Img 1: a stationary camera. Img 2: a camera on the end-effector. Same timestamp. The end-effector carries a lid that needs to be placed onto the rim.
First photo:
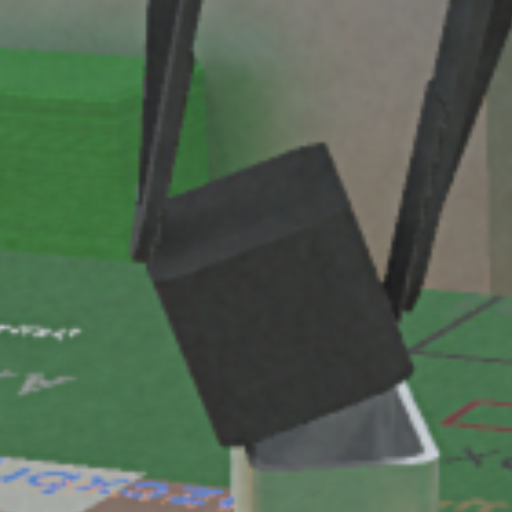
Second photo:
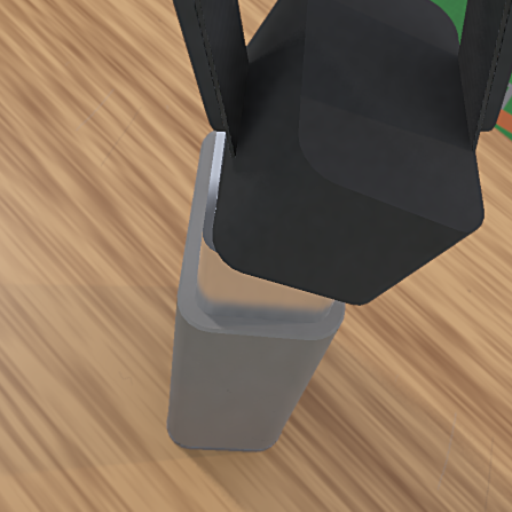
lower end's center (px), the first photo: (307, 372)
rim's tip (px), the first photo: (330, 422)
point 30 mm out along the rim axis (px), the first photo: (322, 229)
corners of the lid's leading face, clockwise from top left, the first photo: (204, 365), (385, 295), (419, 379), (221, 456)
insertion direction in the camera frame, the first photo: [0.02, 0.94, 0.34]
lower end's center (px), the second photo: (305, 166)
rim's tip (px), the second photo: (287, 155)
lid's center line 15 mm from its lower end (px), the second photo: (349, 120)
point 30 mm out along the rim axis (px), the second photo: (318, 40)
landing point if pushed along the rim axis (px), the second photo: (299, 185)
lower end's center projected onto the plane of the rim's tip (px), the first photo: (308, 410)

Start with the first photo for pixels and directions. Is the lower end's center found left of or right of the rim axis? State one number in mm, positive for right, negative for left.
-3.2

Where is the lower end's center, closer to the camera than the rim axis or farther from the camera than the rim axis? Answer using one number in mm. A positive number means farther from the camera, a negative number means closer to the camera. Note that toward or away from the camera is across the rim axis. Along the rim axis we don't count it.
6.7

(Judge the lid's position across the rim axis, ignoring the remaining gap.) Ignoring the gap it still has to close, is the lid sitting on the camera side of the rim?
No

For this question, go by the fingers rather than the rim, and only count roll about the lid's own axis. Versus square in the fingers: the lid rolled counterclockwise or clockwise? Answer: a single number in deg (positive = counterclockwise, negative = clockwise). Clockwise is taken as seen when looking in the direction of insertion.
-0.1

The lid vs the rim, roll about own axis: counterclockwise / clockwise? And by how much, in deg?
1.2° clockwise

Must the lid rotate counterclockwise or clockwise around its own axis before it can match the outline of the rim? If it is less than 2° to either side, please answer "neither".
neither

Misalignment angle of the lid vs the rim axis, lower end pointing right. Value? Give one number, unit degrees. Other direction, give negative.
18.8

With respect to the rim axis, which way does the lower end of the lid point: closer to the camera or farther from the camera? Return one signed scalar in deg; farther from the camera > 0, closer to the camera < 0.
1.3

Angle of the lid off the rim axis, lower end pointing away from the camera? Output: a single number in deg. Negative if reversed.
1.3
